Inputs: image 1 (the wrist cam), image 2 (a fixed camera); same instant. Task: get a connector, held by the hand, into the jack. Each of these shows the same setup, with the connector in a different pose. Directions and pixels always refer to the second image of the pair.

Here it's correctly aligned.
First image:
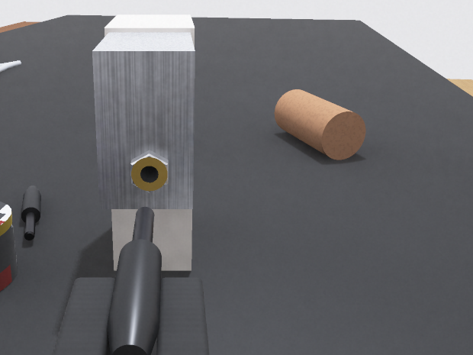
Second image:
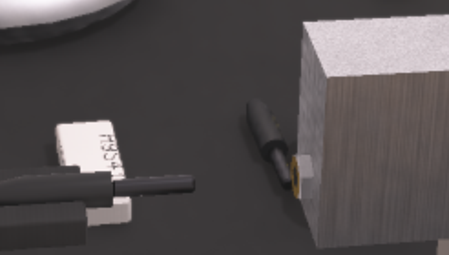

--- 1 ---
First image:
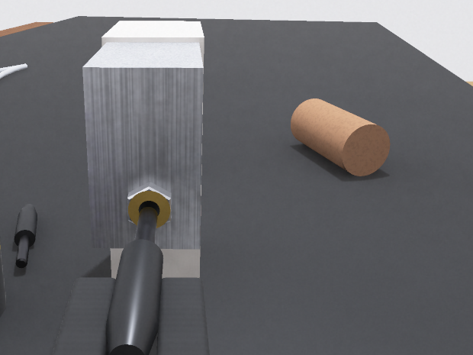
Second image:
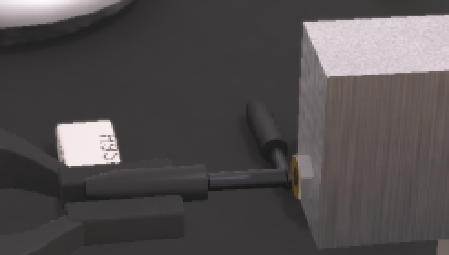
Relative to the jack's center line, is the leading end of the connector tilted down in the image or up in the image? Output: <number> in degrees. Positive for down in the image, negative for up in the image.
0
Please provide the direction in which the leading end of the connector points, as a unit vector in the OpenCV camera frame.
[0.99, -0.05, 0.15]

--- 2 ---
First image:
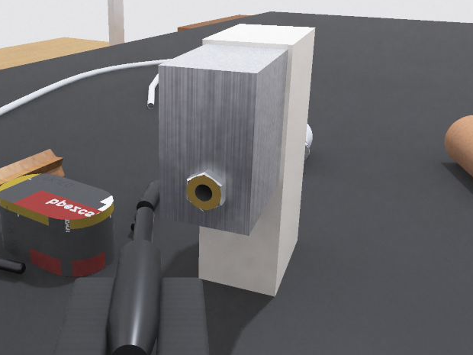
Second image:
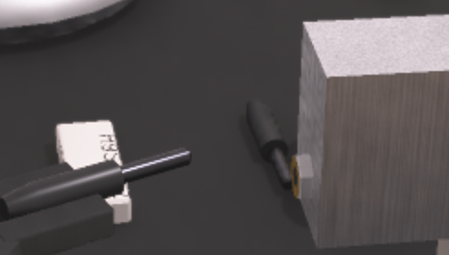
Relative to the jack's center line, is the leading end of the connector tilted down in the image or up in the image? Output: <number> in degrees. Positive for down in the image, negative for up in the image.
-12
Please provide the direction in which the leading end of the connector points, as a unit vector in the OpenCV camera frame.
[0.84, -0.22, 0.49]

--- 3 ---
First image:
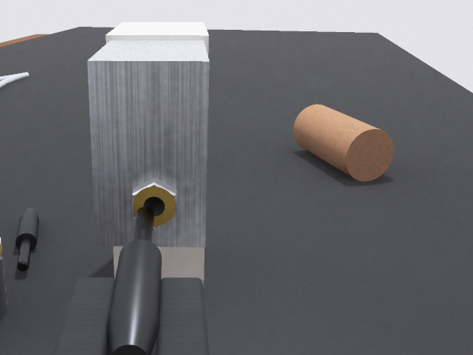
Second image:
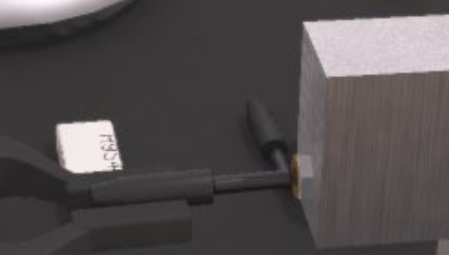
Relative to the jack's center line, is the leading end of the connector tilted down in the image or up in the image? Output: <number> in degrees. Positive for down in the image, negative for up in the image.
-2
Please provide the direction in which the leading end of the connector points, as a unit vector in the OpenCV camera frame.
[0.98, -0.08, 0.17]

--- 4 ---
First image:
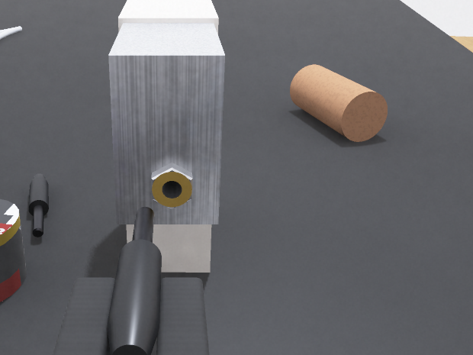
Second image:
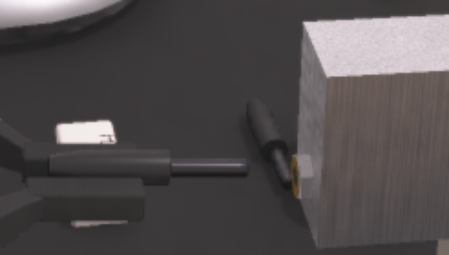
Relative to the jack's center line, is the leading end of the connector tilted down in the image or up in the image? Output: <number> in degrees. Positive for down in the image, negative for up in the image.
4
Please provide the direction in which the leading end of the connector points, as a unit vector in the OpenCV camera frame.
[0.98, 0.02, 0.19]
